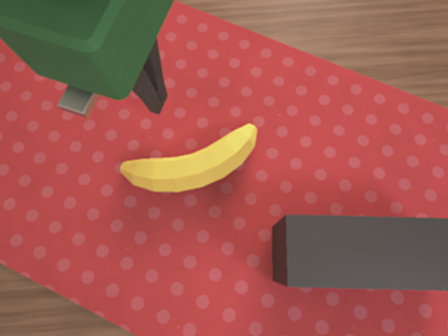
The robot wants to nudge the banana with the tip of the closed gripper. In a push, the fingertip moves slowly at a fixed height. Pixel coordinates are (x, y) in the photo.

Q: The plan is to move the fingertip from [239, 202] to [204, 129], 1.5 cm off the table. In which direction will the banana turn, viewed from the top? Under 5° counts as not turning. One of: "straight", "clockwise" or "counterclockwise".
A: counterclockwise
